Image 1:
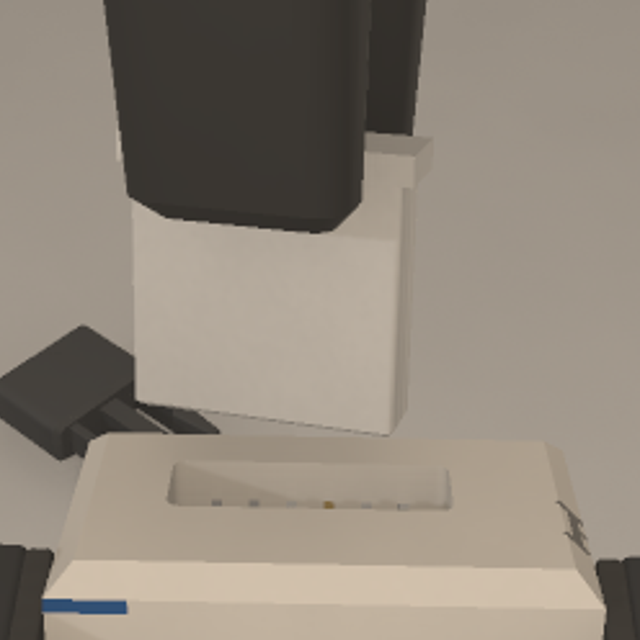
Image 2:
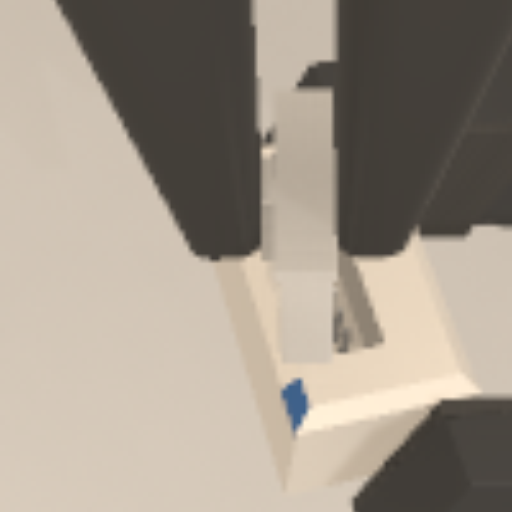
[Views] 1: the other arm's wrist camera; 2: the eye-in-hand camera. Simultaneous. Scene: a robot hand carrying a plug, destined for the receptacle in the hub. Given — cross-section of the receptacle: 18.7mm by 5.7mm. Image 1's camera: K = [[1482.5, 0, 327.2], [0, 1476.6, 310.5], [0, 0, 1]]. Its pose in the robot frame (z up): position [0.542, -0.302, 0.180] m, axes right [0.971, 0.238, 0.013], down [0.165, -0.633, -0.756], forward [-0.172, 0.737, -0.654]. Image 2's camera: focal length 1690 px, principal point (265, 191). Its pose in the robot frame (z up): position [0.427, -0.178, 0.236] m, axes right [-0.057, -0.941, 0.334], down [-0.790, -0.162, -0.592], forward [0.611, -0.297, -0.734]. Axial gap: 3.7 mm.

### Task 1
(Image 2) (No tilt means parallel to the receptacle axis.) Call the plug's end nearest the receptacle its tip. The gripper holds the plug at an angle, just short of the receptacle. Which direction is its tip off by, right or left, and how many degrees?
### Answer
Right, 5 degrees

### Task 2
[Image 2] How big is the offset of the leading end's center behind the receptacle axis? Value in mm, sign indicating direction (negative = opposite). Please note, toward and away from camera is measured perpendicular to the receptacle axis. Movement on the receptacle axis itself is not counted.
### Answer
-4.2

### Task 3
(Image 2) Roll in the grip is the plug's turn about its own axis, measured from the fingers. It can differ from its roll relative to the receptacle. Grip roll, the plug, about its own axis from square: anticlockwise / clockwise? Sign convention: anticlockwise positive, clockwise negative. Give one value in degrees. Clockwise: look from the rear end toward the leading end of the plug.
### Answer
0

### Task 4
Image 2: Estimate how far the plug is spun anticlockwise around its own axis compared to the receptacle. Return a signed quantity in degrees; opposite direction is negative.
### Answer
-16

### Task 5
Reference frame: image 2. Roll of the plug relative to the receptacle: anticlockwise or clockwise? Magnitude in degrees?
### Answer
16° clockwise

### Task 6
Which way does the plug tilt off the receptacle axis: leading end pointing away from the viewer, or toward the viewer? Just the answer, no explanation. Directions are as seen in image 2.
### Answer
away

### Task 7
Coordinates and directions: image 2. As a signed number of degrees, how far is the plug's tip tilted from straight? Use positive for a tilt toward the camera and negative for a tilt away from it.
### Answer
-2°

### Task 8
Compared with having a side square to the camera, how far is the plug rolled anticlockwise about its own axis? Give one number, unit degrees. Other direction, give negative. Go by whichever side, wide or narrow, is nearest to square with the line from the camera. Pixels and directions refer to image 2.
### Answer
0

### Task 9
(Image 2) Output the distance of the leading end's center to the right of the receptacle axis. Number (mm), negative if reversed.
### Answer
-2.3

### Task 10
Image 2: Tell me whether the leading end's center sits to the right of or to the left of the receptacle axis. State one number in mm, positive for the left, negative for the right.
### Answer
2.3
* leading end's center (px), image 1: (271, 407)
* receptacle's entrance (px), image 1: (310, 485)
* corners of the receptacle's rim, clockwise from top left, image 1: (174, 460), (448, 465), (454, 511), (165, 505)
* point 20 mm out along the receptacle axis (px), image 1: (315, 204)
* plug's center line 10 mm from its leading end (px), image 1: (273, 267)
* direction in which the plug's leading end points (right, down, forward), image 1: [-0.03, 0.94, 0.33]
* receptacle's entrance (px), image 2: (331, 271)
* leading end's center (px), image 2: (305, 283)
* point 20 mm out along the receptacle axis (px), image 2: (353, 157)
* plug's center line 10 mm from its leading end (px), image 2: (304, 229)
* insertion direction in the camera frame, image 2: [-0.07, 0.57, 0.82]
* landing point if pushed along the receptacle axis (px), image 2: (301, 302)
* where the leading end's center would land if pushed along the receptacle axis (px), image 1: (270, 454)

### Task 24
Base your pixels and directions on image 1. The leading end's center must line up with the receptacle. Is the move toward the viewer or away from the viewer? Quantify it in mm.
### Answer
4.0 mm toward
